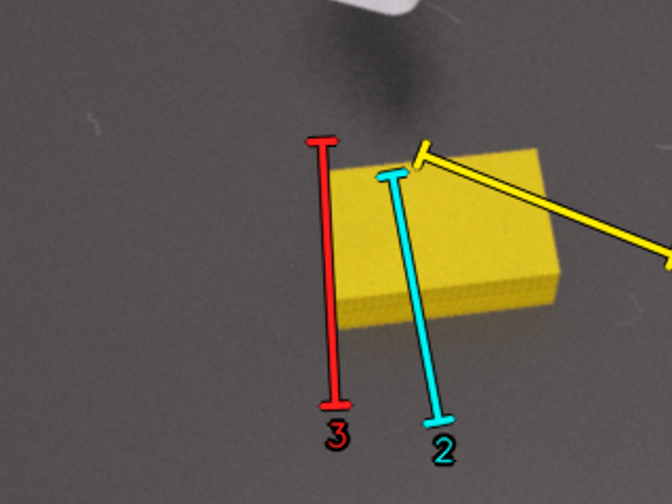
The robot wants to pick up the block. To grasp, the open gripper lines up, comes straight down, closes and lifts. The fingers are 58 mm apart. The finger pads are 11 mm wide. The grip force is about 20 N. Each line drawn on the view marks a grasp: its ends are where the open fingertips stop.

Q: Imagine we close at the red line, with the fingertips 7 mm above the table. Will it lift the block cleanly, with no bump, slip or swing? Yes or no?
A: Yes
